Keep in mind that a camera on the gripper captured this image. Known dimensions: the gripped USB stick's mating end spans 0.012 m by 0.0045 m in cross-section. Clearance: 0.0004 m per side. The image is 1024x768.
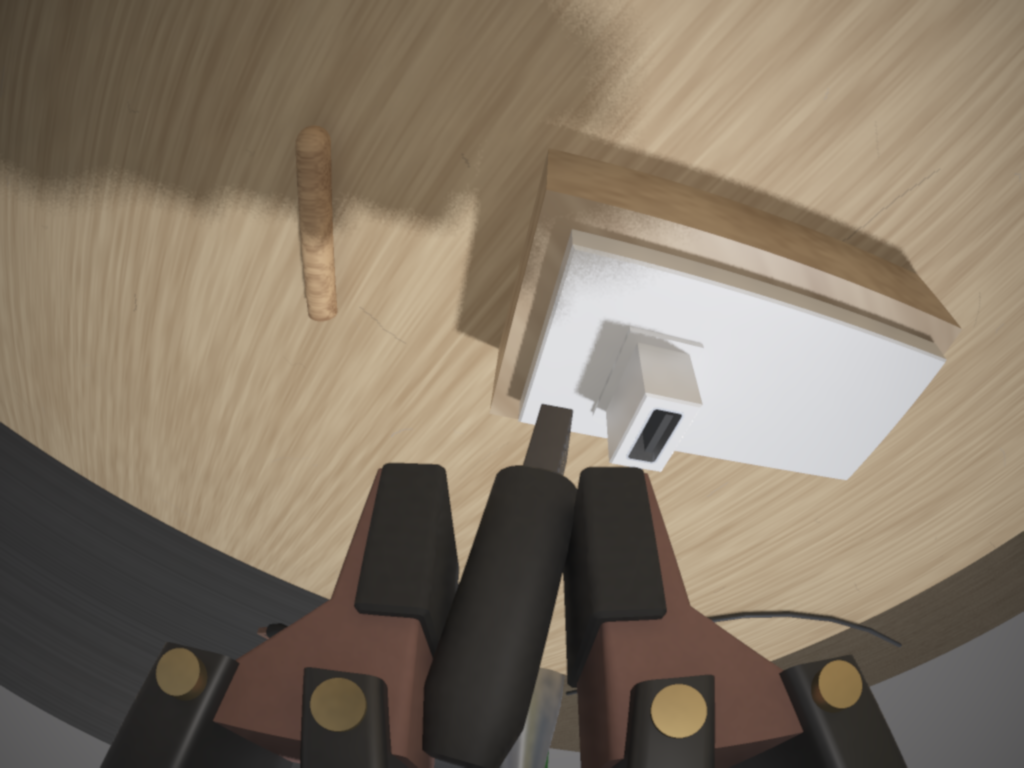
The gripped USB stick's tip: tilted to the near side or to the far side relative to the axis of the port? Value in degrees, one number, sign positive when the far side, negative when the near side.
0

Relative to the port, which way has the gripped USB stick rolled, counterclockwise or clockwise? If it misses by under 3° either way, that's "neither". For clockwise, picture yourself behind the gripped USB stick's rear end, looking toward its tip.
counterclockwise

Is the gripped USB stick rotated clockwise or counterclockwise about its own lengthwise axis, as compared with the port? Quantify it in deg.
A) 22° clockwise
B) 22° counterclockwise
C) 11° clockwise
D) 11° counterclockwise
D

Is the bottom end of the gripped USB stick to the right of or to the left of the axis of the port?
left

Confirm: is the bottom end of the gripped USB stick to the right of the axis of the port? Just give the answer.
no

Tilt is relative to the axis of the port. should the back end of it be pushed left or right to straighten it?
right

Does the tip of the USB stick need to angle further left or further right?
Further left

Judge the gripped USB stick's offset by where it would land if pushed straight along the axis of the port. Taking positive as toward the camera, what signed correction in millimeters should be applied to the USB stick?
-12 mm

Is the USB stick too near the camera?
Yes

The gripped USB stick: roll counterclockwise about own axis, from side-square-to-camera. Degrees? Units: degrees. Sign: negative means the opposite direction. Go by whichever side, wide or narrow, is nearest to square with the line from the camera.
6
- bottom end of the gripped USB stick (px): (554, 433)
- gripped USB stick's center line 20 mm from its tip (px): (521, 556)
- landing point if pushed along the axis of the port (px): (555, 392)
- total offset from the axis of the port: 19 mm
